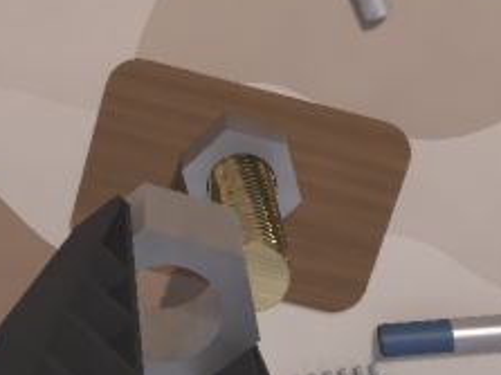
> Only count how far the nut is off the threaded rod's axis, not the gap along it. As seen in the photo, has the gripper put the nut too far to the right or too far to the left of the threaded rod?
It has put it too far to the left.
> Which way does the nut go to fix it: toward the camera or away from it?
Away from the camera, 27 mm.
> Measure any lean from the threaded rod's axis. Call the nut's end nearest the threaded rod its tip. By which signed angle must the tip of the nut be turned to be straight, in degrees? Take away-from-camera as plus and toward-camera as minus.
+6.1°
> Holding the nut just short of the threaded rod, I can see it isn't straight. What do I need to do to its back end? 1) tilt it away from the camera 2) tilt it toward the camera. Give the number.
2
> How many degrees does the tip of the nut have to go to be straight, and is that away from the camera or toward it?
6.1°, away from the camera
